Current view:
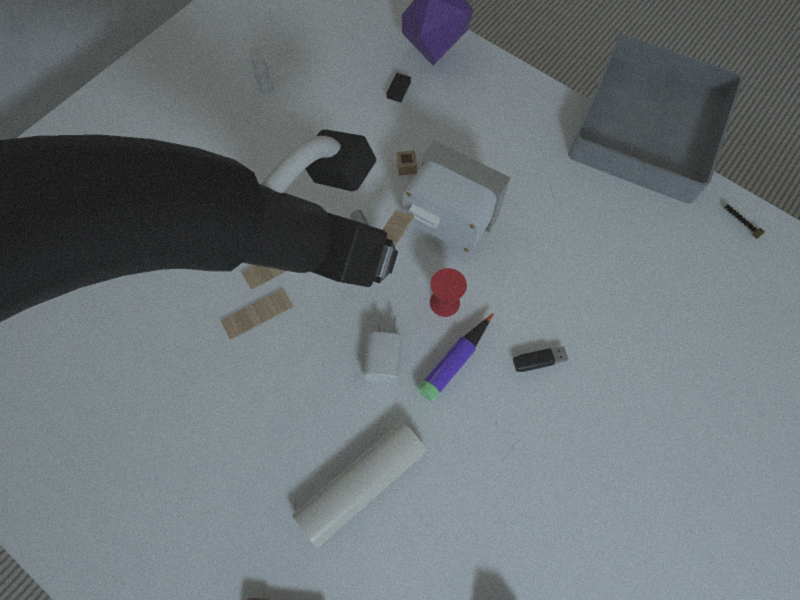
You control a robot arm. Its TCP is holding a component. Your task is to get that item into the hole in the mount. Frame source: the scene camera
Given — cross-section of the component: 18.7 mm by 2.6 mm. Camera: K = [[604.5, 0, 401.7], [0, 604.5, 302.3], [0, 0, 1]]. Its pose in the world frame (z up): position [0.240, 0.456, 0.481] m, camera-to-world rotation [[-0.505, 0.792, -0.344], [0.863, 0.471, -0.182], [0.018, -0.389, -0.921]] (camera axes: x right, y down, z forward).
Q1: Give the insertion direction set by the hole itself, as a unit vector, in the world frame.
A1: [-1.00, 0.00, 0.00]
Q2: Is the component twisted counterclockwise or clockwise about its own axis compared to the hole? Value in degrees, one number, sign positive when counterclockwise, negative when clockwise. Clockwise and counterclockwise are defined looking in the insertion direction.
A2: 21
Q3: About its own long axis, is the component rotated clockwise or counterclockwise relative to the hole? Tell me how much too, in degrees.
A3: 21° counterclockwise
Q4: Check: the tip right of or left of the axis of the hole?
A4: left
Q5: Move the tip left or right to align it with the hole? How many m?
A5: 0.0148 m right
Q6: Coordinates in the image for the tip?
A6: x=405, y=213
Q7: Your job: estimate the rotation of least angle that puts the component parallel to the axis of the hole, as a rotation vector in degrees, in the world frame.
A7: [0, 0, 0]
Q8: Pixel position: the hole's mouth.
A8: x=422, y=219
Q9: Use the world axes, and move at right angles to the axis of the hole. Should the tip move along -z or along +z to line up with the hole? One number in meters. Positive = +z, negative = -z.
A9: -0.0005
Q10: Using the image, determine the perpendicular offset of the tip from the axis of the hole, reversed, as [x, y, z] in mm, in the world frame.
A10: [0.0, 15.2, -0.5]
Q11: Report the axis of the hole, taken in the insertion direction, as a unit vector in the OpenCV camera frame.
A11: [0.50, -0.79, 0.34]
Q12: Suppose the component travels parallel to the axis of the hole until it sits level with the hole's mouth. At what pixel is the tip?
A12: x=406, y=211
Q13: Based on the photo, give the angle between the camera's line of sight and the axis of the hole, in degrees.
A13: 62
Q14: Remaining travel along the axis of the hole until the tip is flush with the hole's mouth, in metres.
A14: 0.0024 m
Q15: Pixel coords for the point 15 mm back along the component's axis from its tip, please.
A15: x=396, y=226
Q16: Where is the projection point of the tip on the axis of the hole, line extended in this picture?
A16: x=420, y=221
